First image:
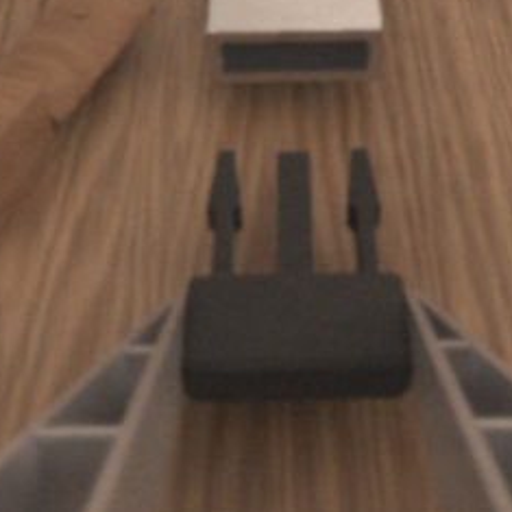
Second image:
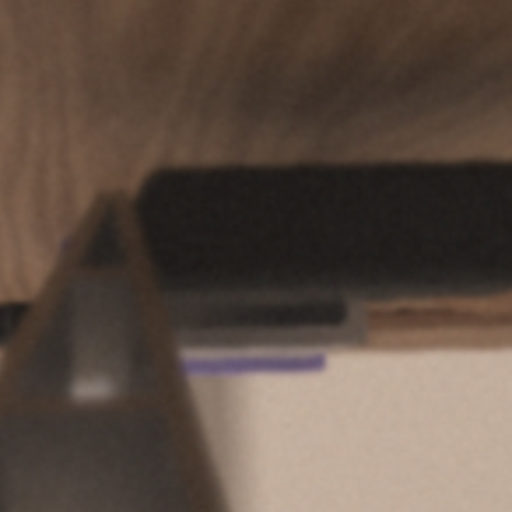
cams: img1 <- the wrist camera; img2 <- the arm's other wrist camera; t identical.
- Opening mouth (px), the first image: (294, 56)
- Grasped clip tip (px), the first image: (293, 163)
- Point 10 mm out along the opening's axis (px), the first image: (295, 89)
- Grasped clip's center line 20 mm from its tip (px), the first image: (294, 250)
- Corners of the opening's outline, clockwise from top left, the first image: (218, 42), (370, 40), (369, 70), (220, 73)
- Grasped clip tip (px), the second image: (267, 274)
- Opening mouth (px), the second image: (226, 299)
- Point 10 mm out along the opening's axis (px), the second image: (236, 293)
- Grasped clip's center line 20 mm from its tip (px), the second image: (300, 255)
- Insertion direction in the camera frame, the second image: [0.00, 0.13, 0.99]
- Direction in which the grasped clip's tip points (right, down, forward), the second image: [0.00, 0.13, 0.99]
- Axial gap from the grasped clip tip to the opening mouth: 29.3 mm
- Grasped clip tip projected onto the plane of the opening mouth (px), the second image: (231, 295)
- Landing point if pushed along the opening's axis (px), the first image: (291, 58)
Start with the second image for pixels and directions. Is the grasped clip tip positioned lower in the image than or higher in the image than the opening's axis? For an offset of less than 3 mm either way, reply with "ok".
ok
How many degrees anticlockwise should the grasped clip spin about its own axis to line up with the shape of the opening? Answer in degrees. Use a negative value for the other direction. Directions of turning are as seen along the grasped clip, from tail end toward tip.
0
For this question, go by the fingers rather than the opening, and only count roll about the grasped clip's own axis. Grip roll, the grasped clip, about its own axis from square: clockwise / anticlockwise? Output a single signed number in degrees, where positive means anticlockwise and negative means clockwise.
0
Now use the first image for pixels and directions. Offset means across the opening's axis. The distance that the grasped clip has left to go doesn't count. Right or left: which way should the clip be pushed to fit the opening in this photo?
It should be pushed to the right.
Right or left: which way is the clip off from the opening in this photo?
It's off to the left.
